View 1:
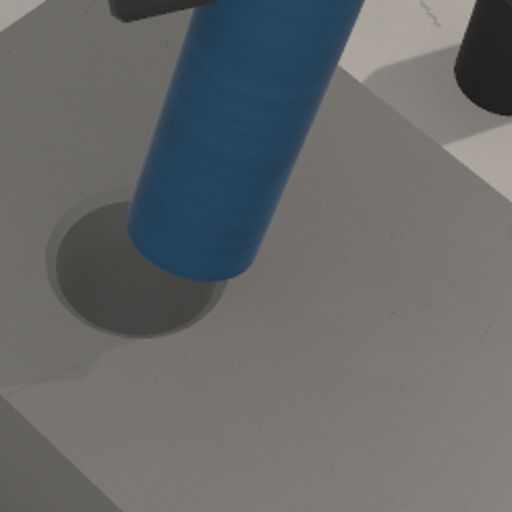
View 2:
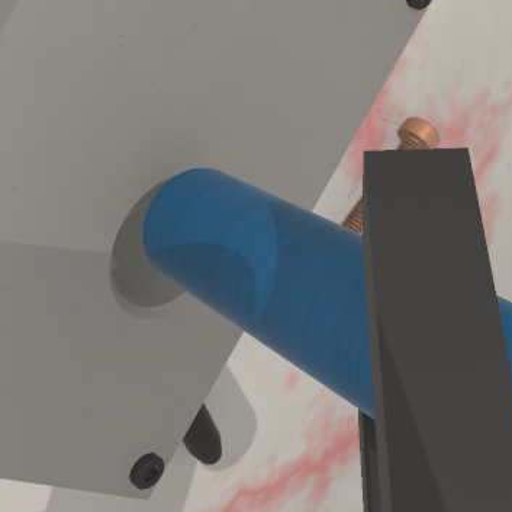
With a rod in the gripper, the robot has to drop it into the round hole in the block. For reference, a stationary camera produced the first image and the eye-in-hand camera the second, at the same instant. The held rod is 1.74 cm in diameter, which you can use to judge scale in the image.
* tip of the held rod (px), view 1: [192, 232]
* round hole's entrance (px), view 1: [137, 260]
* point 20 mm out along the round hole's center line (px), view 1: [147, 162]
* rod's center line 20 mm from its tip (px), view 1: [238, 109]
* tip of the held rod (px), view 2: [197, 226]
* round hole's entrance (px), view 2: [174, 247]
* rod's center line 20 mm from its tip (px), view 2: [273, 269]
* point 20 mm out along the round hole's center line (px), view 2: [266, 302]
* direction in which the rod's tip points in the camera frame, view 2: [-0.59, -0.30, 0.75]
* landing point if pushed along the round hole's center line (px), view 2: [169, 211]
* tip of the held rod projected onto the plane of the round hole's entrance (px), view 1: [188, 260]
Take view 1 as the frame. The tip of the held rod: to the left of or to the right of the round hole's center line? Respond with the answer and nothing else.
right
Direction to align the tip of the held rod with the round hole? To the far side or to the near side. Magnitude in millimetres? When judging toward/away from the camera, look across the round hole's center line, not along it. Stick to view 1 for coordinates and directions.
1.0 mm to the near side
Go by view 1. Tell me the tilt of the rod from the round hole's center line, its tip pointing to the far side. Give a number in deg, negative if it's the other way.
-12
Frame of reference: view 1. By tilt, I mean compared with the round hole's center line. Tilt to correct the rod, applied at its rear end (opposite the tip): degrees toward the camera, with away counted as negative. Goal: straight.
12°
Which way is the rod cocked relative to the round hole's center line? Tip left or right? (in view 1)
left
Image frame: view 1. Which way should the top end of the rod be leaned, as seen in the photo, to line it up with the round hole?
Left
